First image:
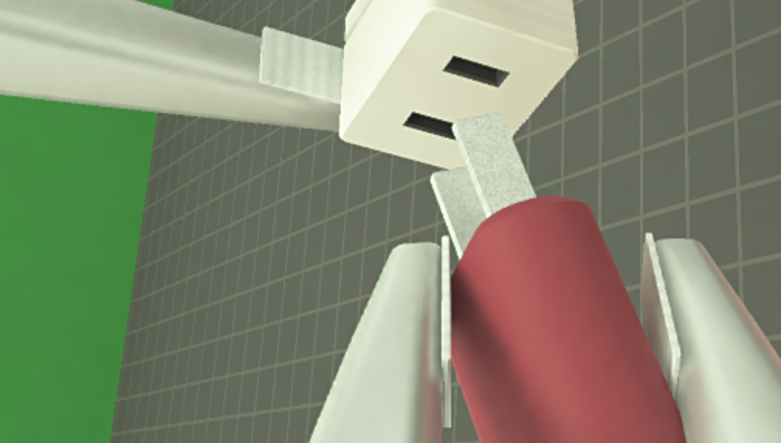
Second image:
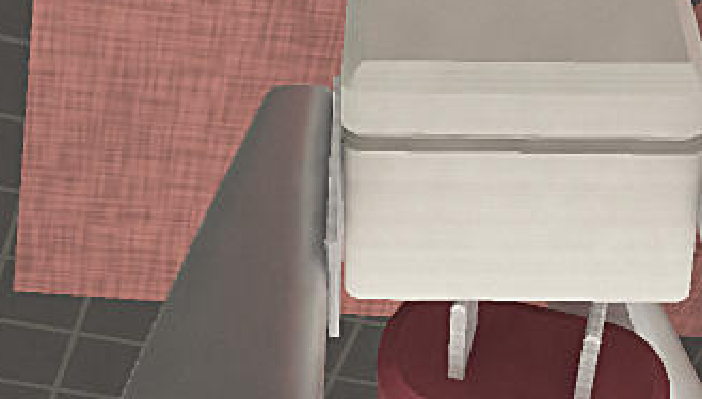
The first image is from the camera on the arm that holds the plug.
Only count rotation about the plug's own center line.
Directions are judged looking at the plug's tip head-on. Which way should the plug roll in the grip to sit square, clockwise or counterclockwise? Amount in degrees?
clockwise, 14 degrees

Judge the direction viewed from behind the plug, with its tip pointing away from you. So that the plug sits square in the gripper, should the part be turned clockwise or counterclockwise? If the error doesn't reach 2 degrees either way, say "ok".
counterclockwise

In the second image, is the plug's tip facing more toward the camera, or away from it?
toward
